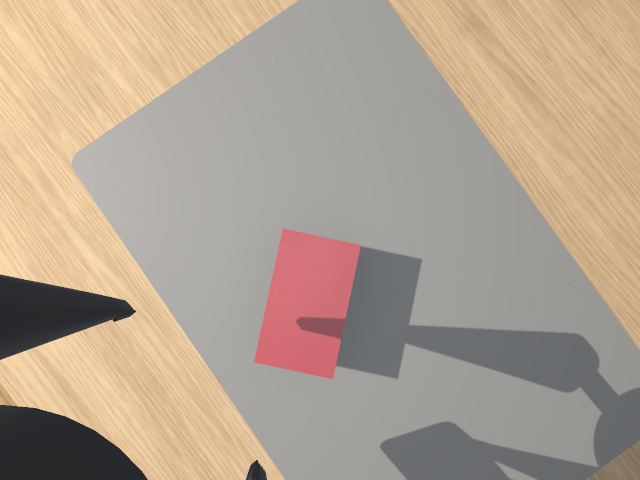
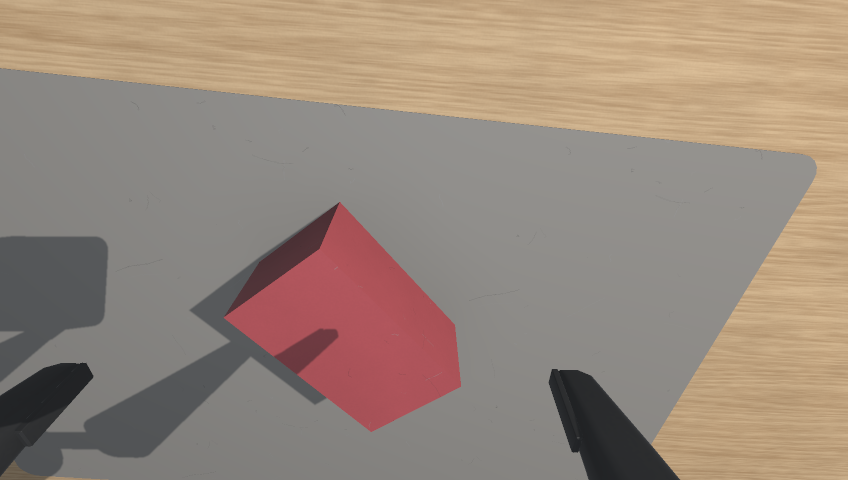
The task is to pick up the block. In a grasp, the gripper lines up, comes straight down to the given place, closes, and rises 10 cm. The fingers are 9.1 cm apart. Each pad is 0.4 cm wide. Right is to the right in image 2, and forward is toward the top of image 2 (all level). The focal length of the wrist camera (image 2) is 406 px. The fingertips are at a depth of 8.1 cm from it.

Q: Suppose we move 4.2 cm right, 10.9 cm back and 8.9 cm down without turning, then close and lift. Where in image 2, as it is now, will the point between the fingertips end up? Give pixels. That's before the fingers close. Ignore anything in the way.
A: (465, 387)

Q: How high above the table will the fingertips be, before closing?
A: 1.6 cm

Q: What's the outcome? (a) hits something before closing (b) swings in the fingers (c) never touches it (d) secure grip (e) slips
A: a

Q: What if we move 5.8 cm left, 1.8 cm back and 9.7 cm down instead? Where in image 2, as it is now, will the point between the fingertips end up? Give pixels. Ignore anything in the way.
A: (241, 227)

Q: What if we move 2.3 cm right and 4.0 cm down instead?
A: (433, 263)

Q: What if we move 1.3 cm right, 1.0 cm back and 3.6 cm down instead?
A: (398, 299)

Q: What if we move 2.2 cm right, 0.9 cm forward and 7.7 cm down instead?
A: (427, 185)

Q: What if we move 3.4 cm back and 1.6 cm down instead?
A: (348, 414)

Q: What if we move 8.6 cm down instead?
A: (370, 197)

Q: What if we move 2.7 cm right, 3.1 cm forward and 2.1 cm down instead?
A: (455, 184)
